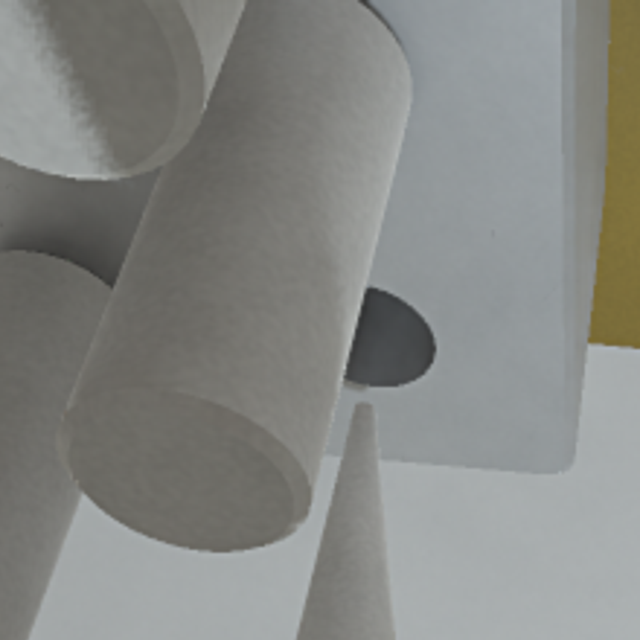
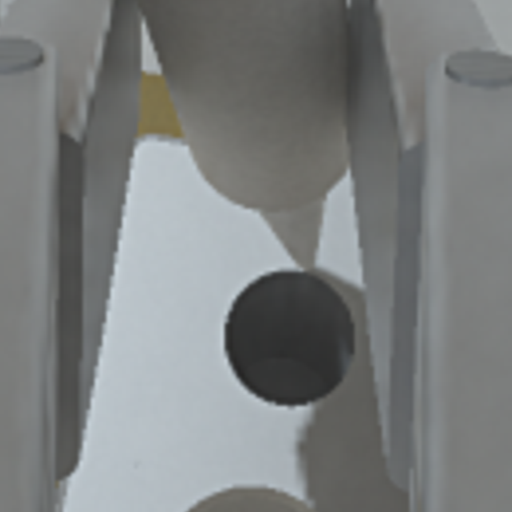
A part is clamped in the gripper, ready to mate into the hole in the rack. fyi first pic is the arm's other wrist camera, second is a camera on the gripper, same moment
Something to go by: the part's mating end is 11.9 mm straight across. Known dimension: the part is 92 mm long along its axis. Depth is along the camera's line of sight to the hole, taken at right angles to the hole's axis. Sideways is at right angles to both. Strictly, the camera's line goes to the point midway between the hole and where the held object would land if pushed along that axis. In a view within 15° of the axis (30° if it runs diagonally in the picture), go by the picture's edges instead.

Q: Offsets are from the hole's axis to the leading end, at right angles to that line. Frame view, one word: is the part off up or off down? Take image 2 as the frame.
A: up
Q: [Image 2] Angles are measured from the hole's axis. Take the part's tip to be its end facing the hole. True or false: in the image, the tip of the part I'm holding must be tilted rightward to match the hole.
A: False
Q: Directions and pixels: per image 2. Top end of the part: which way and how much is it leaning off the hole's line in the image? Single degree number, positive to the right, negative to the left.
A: -6.2°
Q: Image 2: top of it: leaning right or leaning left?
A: left
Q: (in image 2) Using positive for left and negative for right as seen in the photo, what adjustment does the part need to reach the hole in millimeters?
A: +1.9 mm
